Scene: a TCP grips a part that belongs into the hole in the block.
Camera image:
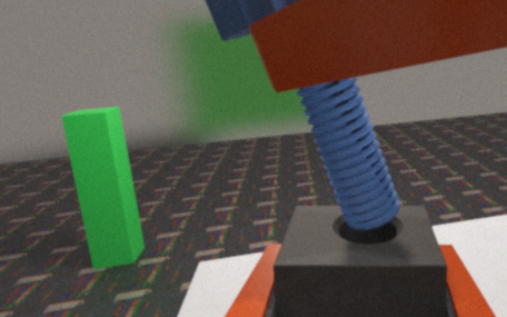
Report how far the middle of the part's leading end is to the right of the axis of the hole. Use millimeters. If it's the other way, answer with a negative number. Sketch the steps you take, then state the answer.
Tip at x=373, y=214, hole at x=367, y=225
Gap along the axis ≈ 5.5 mm
Pushed straight in, it lands at x=373, y=229
Its miss has a component of 5.5 px to the right
Scale that way ≈ 2.85 px/mm
Offset = 5.5 / 2.85 = 1.9 mm
Answer: 1.9
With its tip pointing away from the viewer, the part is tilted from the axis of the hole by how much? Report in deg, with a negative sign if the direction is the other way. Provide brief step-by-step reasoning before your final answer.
If it were straight, the part would be seen about 64° from end-on
It's seen about 61° from end-on
Its back end leans 64 - 61 = 3° toward the viewer, so its tip points away from the viewer
Answer: 3
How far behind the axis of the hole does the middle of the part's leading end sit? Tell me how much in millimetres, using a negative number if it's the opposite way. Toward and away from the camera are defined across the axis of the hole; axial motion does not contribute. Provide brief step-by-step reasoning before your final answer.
Tip at x=373, y=214, hole at x=367, y=225
Gap along the axis ≈ 5.5 mm
Pushed straight in, it lands at x=373, y=229
Its miss has a component of 3.9 px toward the viewer
Scale that way ≈ 1.4 px/mm
Offset = 3.9 / 1.4 = 2.8 mm
Answer: -2.8
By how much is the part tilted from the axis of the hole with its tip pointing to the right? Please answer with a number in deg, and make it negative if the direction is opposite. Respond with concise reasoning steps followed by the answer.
Tip at x=373, y=214
30 mm back along its center line: x=344, y=135
If it were straight, that would be at x=374, y=129
The difference has a component of 29.1 px to the left
At about 3.05 px/mm, that's 29.1 / 3.05 = 9.5 mm
Its back end leans asin(9.5 / 30) = 18° that way, so its tip points to the right
Answer: 18
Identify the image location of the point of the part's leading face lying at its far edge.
x=372, y=201
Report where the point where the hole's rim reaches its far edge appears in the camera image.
x=368, y=211
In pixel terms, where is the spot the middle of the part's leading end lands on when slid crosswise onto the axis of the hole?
x=367, y=210
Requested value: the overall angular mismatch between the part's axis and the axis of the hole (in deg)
19
